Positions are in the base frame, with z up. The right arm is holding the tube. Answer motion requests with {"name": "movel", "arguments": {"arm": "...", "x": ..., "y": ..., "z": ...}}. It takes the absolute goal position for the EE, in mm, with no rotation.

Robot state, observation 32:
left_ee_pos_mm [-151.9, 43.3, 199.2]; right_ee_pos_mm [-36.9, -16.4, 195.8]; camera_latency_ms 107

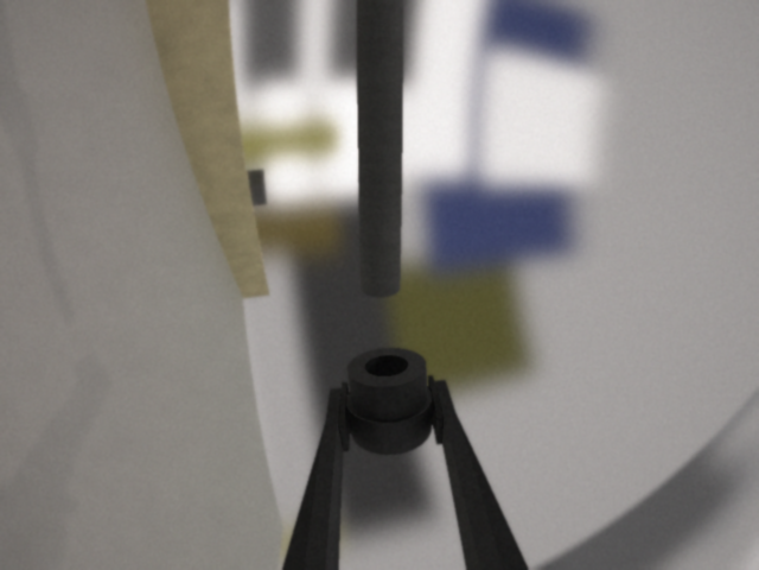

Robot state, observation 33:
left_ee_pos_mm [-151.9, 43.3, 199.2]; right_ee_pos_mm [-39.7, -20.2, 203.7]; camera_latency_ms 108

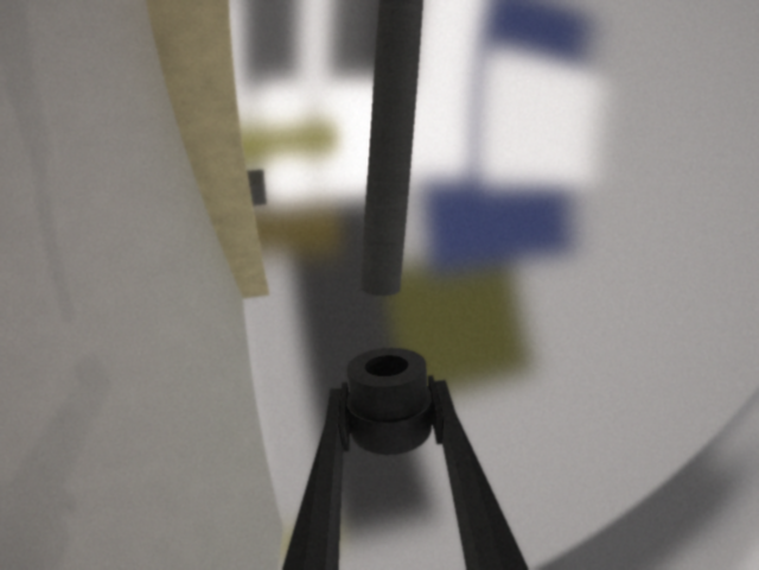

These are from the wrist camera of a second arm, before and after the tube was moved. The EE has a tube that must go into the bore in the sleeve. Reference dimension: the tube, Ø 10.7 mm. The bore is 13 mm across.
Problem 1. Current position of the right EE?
[-39.7, -20.2, 203.7]
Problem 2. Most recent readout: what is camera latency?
108 ms
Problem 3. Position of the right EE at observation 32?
[-36.9, -16.4, 195.8]
